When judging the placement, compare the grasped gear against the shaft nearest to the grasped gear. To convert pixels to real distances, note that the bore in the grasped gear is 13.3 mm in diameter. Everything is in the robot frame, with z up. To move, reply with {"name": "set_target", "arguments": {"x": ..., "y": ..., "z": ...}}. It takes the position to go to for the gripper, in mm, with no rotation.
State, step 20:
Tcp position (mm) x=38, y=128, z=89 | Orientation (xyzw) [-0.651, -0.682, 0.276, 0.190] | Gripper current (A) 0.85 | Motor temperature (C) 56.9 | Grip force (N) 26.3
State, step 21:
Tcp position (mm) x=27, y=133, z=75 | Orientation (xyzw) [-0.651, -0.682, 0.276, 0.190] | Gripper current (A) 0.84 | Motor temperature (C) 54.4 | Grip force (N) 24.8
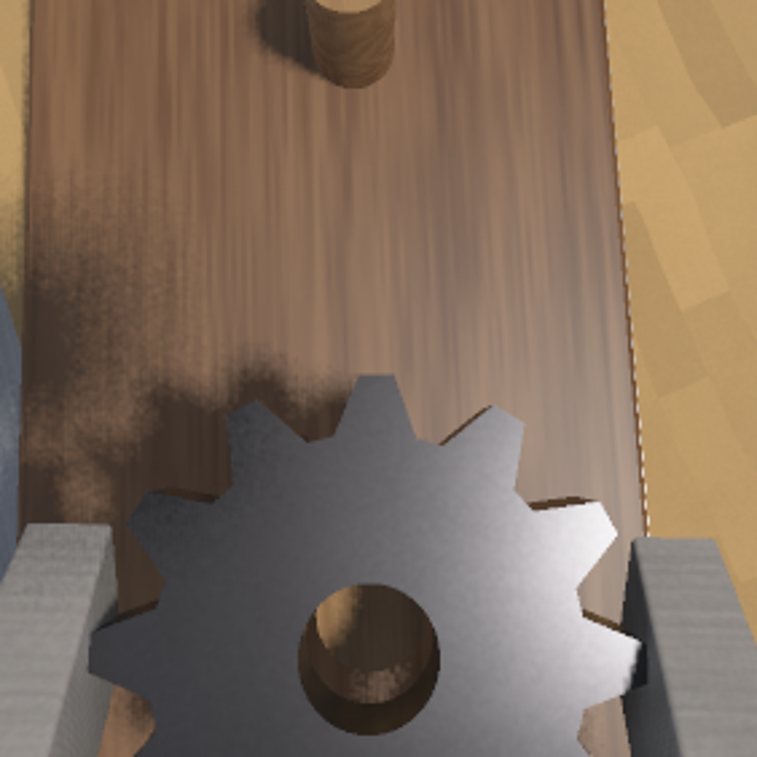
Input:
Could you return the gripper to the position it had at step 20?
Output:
{"name": "set_target", "arguments": {"x": 38, "y": 128, "z": 89}}

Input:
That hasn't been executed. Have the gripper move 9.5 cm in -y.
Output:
{"name": "set_target", "arguments": {"x": 27, "y": 38, "z": 75}}
